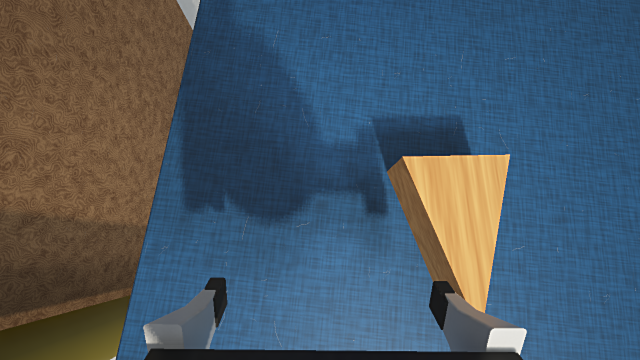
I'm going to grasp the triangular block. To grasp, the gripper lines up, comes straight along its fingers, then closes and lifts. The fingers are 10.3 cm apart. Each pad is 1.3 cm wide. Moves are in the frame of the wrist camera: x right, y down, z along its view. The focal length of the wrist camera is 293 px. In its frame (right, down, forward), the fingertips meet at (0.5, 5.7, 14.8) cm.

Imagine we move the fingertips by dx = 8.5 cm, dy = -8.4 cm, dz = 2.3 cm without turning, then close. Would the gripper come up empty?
Yes.

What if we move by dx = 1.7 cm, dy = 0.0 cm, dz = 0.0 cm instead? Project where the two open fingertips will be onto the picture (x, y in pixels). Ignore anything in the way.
(261, 290) and (464, 294)

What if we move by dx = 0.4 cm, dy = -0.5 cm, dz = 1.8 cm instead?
(244, 270) and (425, 273)

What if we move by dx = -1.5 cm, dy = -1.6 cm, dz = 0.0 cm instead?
(196, 259) and (400, 263)

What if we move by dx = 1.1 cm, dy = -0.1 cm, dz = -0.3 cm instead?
(247, 291) and (455, 294)
